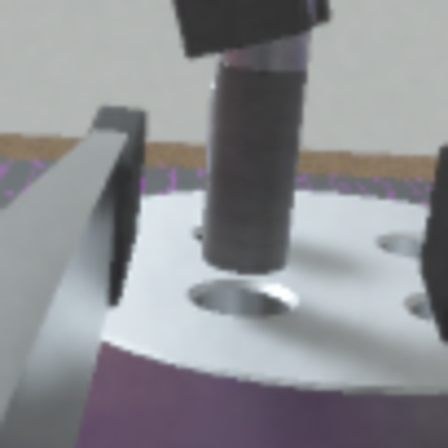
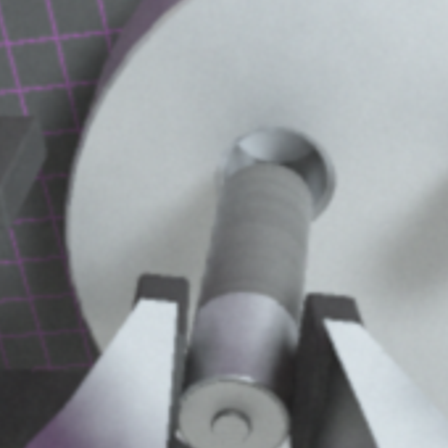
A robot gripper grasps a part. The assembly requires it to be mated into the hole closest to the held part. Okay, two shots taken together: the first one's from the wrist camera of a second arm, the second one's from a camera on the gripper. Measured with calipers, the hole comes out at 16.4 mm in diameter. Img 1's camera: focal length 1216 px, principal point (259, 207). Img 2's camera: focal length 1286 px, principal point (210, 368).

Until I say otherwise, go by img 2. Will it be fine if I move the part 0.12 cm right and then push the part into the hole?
Not yet. Swing the part's back end 2.7° right, pivoting on its tip. Then make that move, and slide it straight in.
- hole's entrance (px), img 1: (242, 297)
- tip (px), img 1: (244, 260)
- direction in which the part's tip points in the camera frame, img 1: [-0.09, 0.95, 0.30]
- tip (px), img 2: (265, 202)
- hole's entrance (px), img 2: (275, 181)
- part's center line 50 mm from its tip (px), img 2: (231, 422)
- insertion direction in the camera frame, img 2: [0.07, -0.62, 0.79]
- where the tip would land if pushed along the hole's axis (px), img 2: (267, 180)
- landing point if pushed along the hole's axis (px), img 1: (241, 299)
